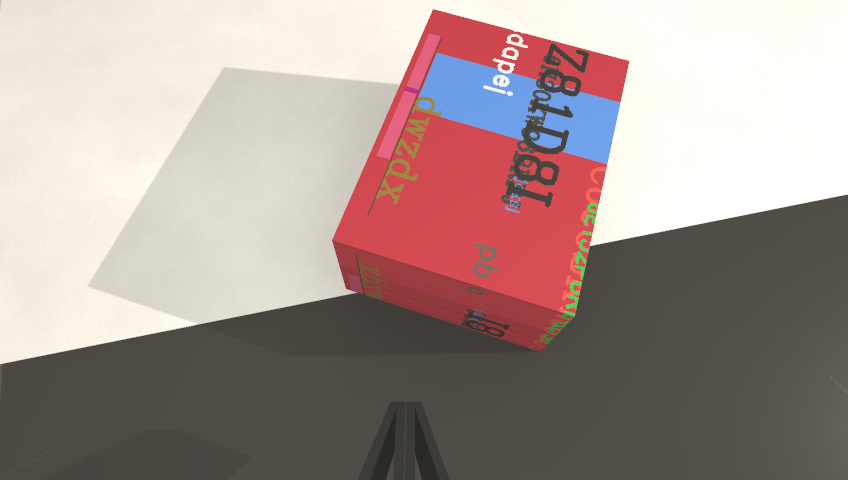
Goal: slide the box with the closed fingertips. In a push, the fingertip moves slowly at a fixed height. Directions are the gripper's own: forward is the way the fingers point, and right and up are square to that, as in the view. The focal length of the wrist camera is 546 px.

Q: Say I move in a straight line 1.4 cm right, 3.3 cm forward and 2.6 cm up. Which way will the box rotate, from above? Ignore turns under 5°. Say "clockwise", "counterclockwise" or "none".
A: none

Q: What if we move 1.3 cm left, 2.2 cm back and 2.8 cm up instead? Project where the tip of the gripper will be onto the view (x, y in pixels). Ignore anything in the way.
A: (335, 400)
